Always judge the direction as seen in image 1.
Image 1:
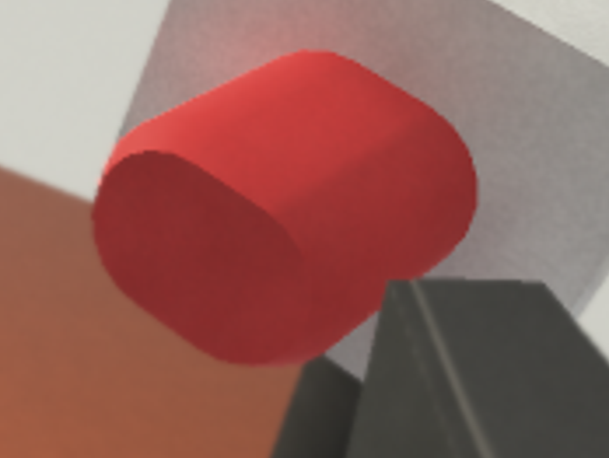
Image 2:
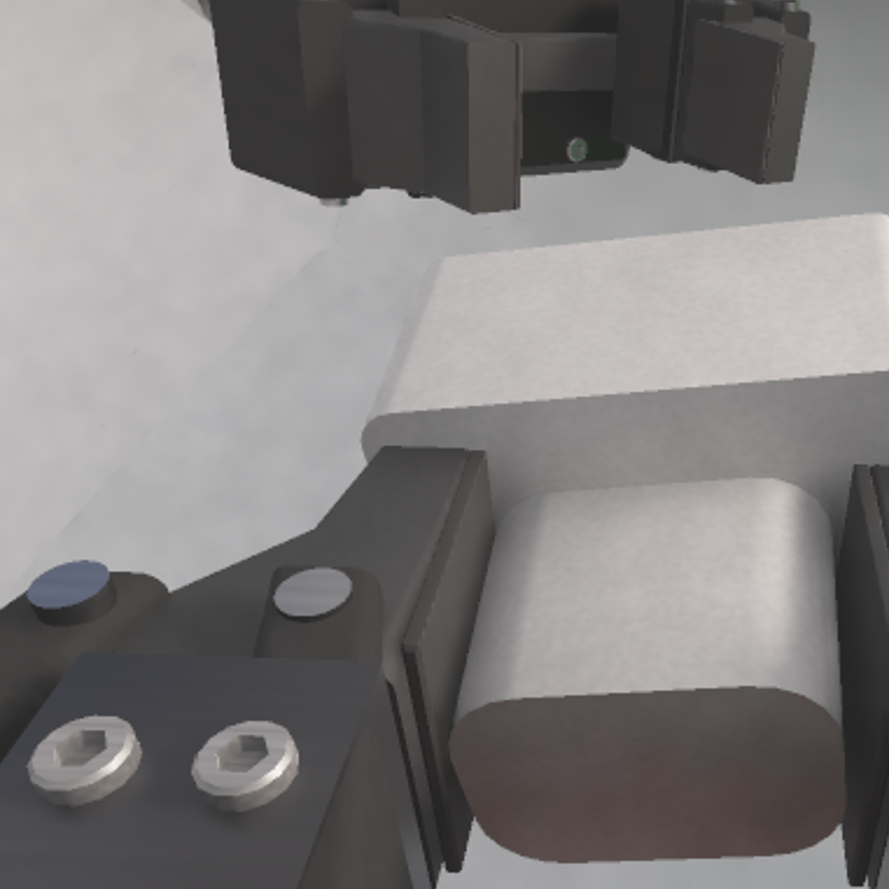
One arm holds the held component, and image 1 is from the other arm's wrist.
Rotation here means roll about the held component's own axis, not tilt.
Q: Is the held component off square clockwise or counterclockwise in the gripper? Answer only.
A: Clockwise
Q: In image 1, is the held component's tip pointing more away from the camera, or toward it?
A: Toward
